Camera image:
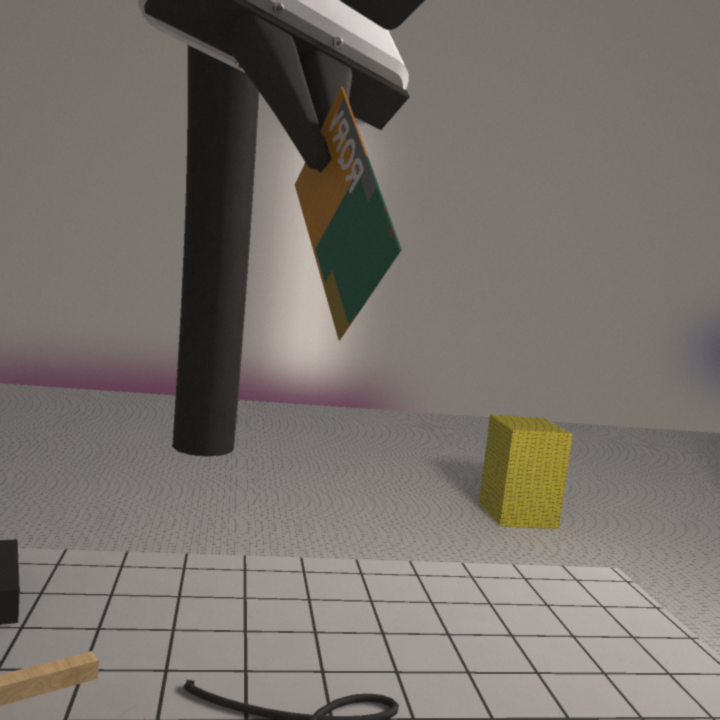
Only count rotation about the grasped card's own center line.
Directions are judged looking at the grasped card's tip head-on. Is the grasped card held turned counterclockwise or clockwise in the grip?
Counterclockwise
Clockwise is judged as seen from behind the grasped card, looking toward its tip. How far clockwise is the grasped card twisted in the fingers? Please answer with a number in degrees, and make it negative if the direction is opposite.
14
